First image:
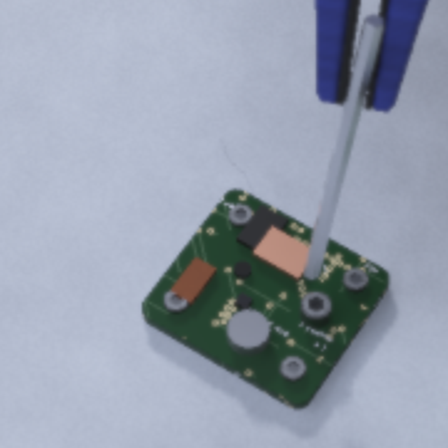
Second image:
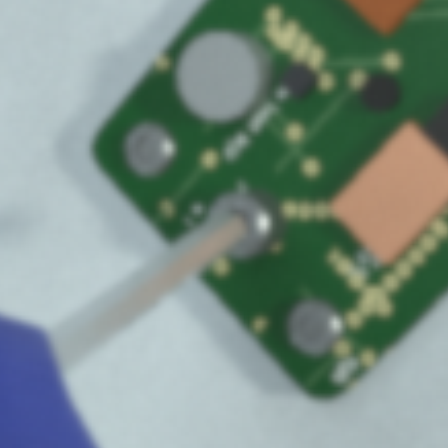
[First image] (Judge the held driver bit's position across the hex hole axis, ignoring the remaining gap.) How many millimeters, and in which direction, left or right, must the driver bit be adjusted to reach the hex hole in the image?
1 mm, right
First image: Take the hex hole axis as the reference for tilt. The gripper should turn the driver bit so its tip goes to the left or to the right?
So the tip goes to the right.
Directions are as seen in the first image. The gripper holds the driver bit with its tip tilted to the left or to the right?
The tip is tilted to the left.
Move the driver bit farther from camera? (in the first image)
No
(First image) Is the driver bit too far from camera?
Yes
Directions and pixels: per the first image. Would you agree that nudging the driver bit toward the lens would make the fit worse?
No
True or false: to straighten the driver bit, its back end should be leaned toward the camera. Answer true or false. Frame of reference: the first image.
true
